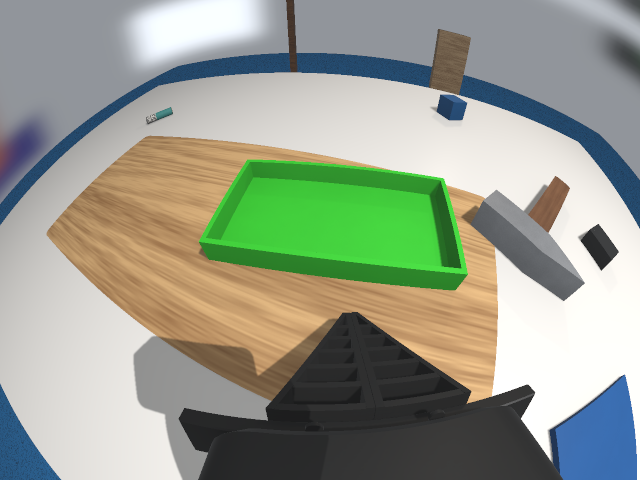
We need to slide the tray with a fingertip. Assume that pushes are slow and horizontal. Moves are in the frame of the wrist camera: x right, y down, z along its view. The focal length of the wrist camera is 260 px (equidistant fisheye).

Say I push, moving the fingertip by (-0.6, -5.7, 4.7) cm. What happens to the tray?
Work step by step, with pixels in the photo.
The push goes from (349, 324) to (334, 222).
In the photo, it goes mostly up.
The center of mass is at (337, 217). Projected to the push's height, it's at (337, 211).
The push's line passes through the center of mass.
Pushing up, through the center of mass, slides it with almost no turn.
Answer: It slides along with almost no turn.
